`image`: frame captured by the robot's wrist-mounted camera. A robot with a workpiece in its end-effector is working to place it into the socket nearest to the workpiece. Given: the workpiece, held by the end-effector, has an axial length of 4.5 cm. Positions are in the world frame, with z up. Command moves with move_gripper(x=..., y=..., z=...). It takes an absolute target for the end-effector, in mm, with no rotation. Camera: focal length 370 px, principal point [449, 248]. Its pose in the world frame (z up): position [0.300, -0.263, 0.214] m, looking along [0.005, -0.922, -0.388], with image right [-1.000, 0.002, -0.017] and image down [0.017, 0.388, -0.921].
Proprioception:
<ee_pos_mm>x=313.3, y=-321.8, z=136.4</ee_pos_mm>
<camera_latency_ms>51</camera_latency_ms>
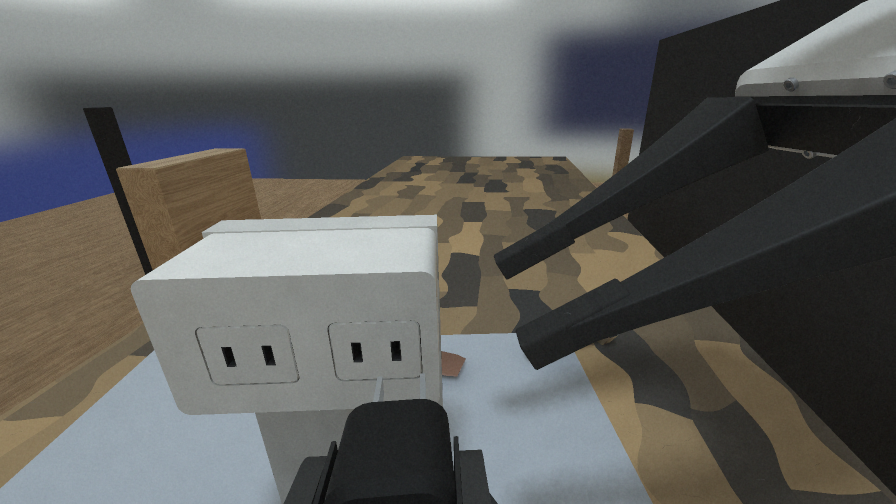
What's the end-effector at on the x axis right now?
313.3 mm
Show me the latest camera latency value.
51 ms
